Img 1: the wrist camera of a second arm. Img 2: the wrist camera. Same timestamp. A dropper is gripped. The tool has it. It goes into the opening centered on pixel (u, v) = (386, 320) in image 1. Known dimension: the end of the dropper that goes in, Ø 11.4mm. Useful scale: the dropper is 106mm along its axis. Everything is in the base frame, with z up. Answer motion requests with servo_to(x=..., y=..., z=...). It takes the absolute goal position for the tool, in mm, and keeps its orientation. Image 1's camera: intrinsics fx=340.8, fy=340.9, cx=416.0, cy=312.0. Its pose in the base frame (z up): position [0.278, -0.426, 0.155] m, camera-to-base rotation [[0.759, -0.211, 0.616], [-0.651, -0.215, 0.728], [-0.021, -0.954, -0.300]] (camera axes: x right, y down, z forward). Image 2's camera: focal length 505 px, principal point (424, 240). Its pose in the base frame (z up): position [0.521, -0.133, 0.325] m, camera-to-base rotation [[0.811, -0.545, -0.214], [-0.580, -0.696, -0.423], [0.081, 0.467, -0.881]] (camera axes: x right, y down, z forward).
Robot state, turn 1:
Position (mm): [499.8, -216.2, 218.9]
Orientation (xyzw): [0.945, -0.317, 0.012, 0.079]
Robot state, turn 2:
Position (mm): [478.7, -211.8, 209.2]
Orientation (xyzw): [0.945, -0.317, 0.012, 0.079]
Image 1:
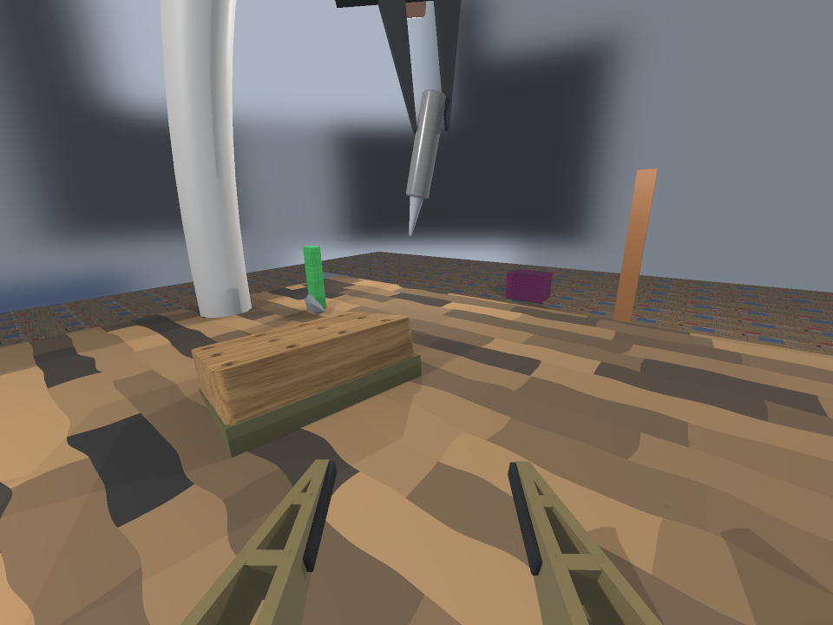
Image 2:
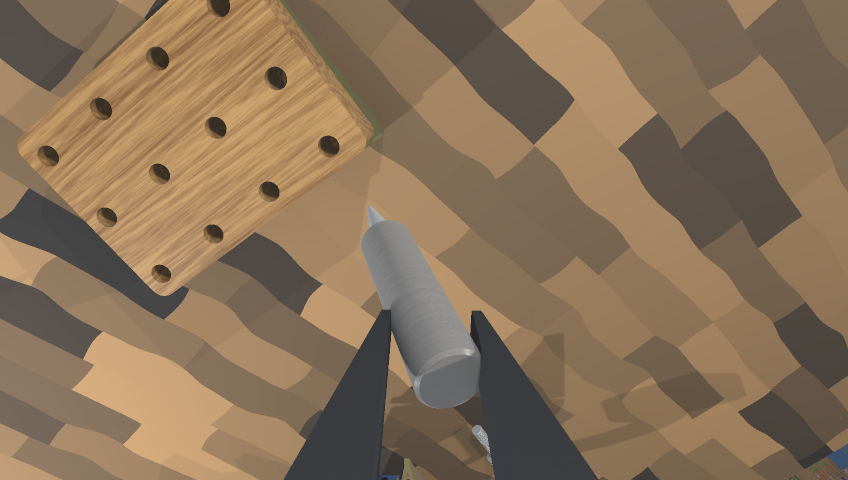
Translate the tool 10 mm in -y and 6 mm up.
servo_to(x=478.7, y=-221.8, z=215.2)

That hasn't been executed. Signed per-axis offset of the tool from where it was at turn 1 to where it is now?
[-21.1, 4.4, -9.7]
